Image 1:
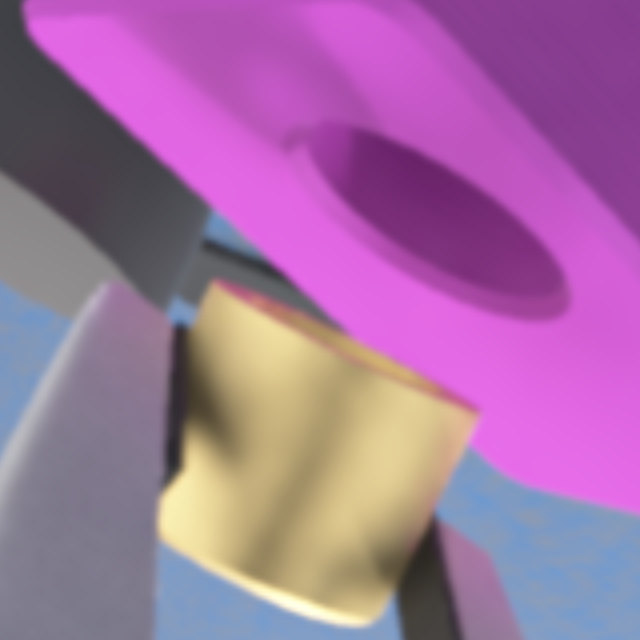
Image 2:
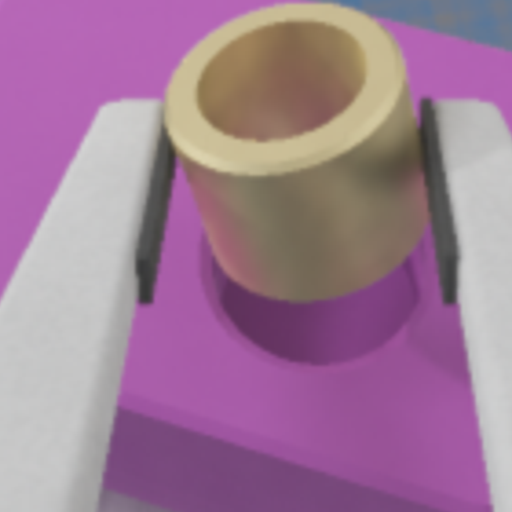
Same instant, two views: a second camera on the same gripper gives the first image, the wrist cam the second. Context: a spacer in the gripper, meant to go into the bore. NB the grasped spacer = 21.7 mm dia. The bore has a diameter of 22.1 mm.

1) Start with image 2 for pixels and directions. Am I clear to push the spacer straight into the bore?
Not yet. Swing the spacer's rear end 12° right and 17° closer to the camera, pivoting on its leading end. Then slide it straight in.
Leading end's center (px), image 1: (347, 345)
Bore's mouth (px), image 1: (424, 224)
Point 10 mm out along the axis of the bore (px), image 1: (354, 334)
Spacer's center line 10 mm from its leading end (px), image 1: (287, 468)
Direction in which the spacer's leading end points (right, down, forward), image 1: [0.44, -0.90, -0.08]
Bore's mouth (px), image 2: (318, 254)
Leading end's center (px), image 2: (319, 208)
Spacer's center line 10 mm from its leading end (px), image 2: (297, 135)
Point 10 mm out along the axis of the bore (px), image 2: (319, 213)
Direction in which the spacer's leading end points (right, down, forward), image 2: [0.20, 0.78, 0.60]
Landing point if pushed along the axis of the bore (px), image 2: (318, 254)
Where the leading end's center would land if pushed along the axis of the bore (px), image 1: (424, 224)
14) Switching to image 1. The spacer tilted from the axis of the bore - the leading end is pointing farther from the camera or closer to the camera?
Closer
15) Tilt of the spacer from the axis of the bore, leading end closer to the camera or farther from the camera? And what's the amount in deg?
20° closer
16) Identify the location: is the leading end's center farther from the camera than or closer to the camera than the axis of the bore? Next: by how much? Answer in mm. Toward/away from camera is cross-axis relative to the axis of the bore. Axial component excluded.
0 mm
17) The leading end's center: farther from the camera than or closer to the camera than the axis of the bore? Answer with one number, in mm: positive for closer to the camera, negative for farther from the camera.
0
